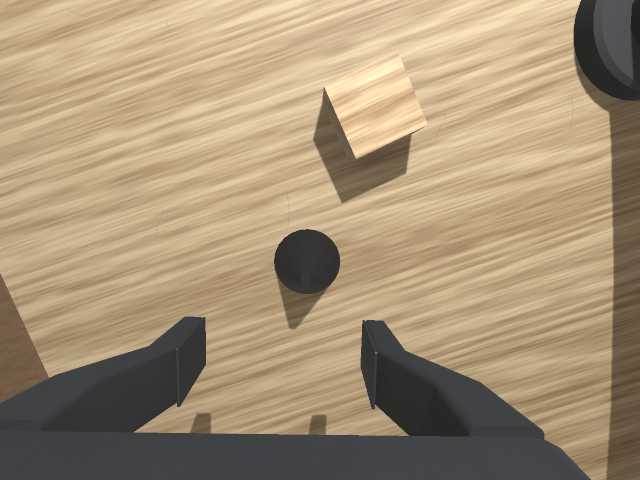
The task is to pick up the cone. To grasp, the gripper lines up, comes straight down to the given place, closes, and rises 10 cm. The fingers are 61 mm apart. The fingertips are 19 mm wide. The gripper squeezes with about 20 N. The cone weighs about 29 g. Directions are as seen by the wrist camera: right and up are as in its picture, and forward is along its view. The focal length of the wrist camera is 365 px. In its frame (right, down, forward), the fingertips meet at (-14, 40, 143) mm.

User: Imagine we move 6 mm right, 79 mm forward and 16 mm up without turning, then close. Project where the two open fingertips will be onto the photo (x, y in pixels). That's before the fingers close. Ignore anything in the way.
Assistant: (255, 278) and (355, 280)

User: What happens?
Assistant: It's held firmly, and lifts cleanly.
